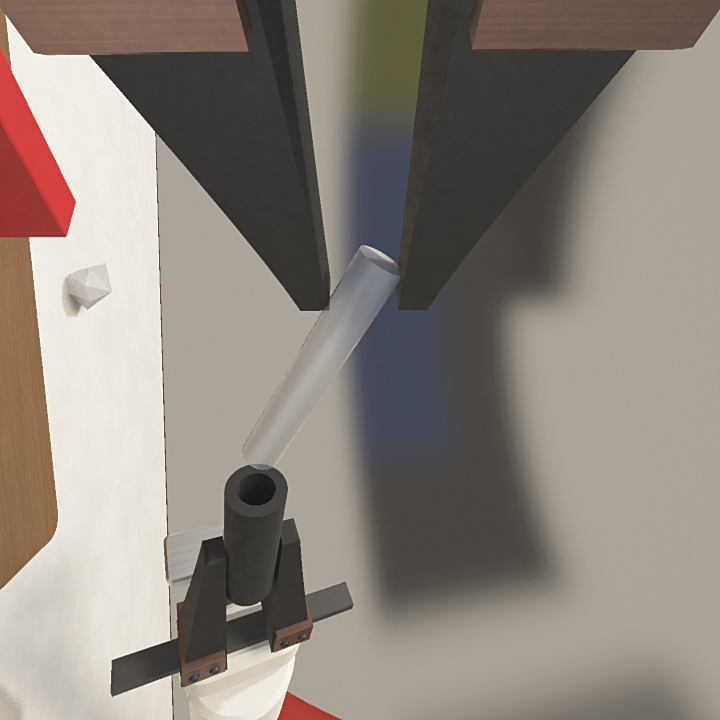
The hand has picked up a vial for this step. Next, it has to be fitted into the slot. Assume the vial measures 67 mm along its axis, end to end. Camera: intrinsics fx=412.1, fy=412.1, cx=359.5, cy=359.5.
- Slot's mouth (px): (256, 488)
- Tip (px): (259, 455)
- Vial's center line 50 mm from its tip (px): (343, 322)
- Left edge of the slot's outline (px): (237, 488)
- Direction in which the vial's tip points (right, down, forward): [-0.50, 0.73, 0.47]
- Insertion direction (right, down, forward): [-0.20, 0.78, 0.59]
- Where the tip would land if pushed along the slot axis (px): (256, 488)
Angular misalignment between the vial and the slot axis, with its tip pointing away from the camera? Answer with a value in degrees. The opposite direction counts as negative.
-2
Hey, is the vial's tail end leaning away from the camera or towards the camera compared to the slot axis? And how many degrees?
Away, 2°
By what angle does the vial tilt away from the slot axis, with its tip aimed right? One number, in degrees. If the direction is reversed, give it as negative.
-19
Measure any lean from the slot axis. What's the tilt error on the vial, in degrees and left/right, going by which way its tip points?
19° left
